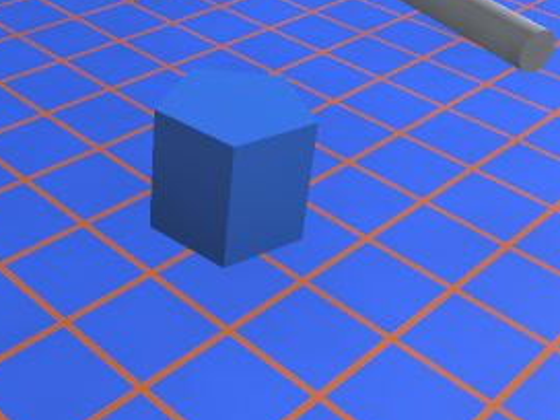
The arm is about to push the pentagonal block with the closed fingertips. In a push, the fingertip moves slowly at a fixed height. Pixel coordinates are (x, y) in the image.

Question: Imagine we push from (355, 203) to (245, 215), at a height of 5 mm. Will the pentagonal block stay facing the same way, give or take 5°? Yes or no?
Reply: No

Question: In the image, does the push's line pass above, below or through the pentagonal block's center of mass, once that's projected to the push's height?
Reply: Below it

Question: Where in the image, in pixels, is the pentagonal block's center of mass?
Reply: (231, 162)

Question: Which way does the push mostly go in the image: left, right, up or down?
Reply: left
